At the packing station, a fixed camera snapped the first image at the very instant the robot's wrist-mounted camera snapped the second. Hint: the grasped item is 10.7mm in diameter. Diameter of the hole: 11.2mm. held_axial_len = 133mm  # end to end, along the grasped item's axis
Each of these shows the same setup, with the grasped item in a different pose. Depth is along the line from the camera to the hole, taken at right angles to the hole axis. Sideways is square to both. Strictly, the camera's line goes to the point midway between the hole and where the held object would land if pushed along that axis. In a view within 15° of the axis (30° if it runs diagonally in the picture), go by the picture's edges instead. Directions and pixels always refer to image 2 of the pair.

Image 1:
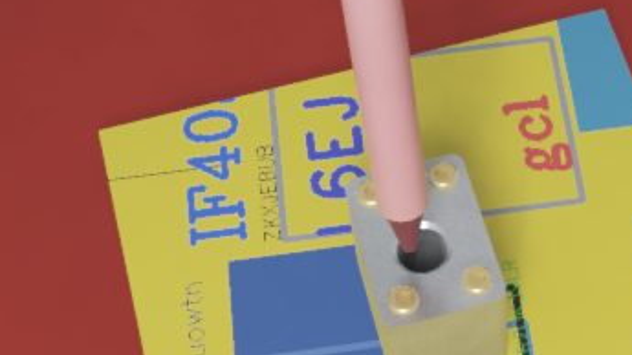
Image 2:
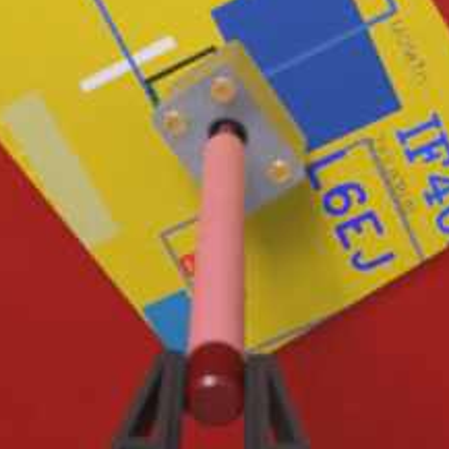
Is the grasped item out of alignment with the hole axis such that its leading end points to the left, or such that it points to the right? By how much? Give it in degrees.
5 degrees left
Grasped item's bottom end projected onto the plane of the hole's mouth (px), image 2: (227,120)

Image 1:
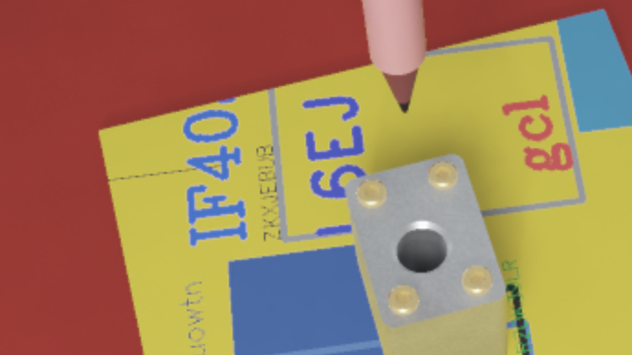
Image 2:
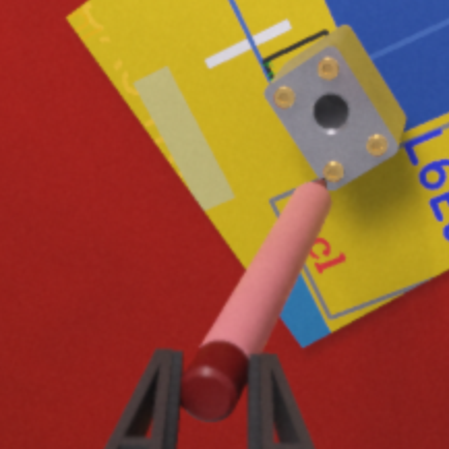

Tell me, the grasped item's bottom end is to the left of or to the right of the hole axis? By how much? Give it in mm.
6.8 mm right

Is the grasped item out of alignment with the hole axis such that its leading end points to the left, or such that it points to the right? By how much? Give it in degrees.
1 degree right
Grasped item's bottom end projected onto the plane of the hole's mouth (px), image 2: (342,138)

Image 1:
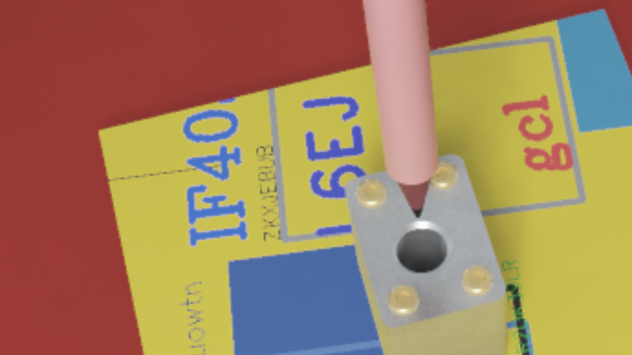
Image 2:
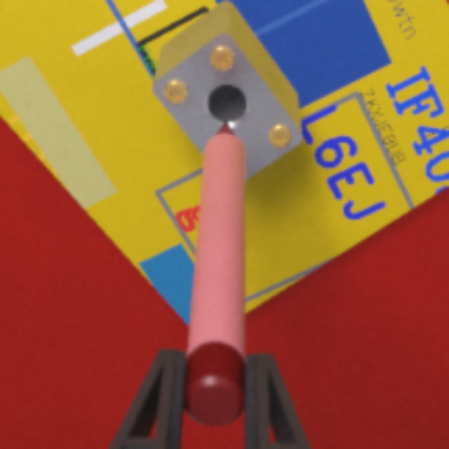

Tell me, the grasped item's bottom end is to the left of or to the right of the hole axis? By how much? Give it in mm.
0.0 mm

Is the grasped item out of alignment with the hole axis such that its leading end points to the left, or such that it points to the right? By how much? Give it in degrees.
0 degrees
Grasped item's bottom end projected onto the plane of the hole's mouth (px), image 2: (227,105)

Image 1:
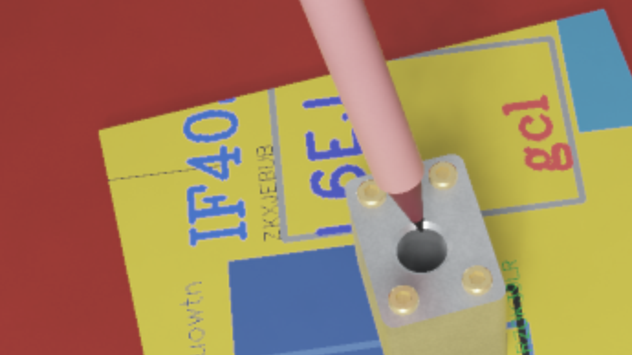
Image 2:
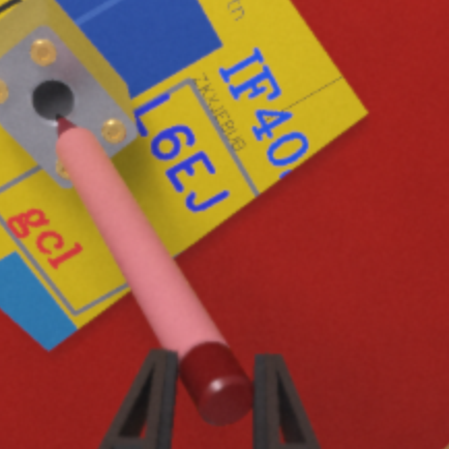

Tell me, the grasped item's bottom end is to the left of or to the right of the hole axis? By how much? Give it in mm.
0.9 mm right

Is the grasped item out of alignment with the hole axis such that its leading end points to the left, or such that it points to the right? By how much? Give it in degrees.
11 degrees left
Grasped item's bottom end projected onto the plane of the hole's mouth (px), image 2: (57,111)
